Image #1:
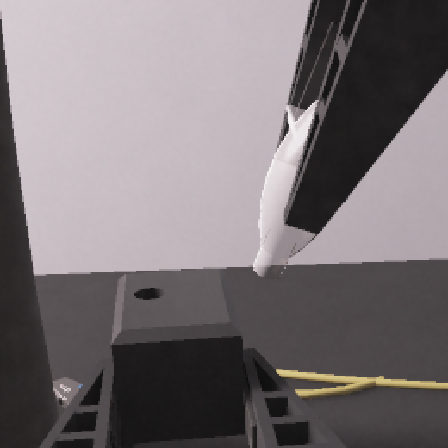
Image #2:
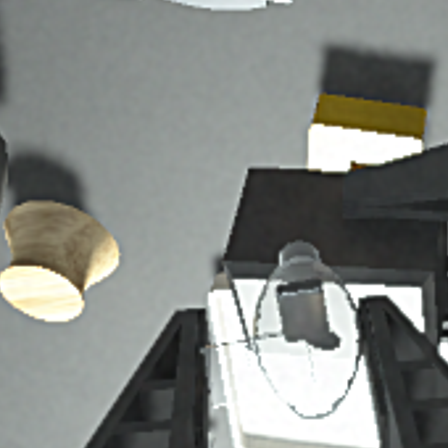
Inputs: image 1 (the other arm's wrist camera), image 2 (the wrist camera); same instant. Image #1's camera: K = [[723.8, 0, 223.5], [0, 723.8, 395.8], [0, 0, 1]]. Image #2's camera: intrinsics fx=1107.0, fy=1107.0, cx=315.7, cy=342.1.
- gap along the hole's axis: 3.3 mm
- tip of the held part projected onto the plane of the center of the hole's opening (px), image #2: [302, 243]
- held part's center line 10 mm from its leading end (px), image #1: [283, 234]

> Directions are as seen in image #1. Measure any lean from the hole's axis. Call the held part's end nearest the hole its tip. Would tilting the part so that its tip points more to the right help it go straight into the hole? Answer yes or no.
yes
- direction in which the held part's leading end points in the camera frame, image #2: [-0.07, -0.54, 0.84]
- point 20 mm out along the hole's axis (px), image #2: [304, 429]
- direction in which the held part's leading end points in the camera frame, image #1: [-0.32, 0.69, 0.65]
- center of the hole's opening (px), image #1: [149, 293]
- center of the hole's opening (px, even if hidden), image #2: [322, 339]
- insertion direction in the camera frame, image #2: [0.17, -0.80, 0.58]

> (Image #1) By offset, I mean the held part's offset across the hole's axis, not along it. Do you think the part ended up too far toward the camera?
No

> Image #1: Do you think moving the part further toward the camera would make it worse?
No
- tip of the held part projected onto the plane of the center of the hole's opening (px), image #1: [267, 285]
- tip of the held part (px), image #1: [267, 271]
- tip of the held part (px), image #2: [298, 258]

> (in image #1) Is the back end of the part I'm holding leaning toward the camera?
Yes.
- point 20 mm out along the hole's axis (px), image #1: [141, 204]

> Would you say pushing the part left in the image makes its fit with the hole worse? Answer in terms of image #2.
Yes
